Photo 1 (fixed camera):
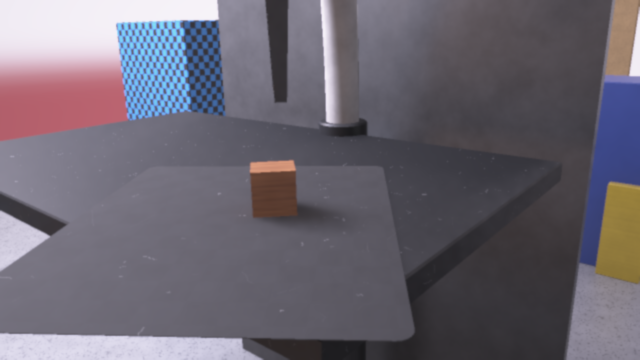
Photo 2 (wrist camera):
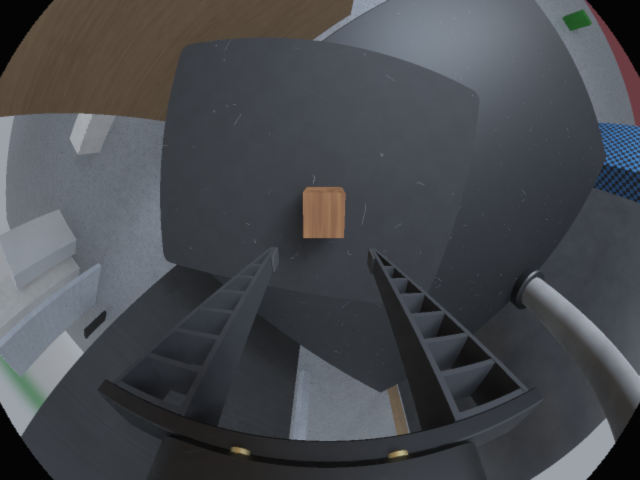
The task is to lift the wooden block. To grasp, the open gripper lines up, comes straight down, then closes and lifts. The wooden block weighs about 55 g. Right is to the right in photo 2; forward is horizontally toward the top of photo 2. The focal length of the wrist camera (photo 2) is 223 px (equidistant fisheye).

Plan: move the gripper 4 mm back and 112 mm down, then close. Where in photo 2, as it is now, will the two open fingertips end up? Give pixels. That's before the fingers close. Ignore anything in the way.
(296, 219) and (350, 220)

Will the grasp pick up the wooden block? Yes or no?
Yes
